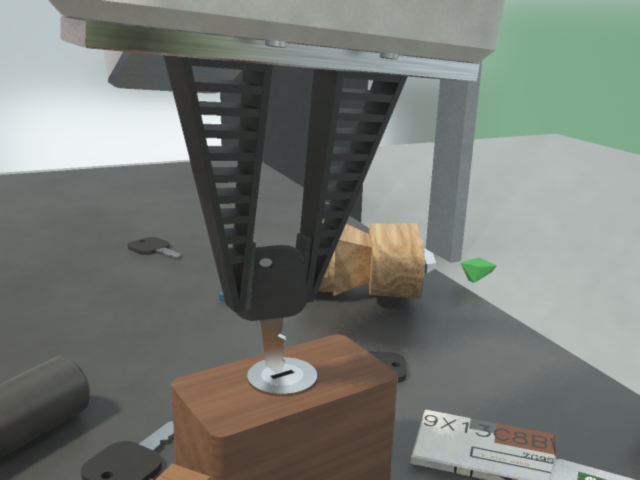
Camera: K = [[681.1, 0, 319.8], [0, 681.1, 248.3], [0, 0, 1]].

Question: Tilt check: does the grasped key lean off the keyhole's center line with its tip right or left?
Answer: Right

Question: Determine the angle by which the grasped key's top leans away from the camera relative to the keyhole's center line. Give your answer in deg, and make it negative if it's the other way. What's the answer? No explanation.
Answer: -3

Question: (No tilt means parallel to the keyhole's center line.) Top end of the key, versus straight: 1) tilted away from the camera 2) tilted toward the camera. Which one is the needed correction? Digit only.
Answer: 1

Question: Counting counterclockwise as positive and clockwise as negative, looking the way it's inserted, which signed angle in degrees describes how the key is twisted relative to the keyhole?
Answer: -27°

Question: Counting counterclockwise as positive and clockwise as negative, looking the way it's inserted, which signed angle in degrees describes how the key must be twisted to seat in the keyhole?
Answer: 27°

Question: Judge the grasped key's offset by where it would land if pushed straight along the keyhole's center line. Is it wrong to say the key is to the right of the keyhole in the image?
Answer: Yes

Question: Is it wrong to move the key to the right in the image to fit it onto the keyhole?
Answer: No

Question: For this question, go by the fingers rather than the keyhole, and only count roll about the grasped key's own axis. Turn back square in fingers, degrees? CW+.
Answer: -27°

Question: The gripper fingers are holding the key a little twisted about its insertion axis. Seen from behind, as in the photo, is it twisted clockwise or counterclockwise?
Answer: Clockwise
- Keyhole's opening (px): [282, 374]
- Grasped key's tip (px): [278, 370]
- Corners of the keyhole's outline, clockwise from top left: [269, 376], [291, 369], [295, 373], [273, 379]
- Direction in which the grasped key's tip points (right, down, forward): [0.07, 0.92, 0.39]
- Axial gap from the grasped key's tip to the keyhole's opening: 1.4 mm
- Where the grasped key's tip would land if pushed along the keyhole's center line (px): [278, 374]
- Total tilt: 7°
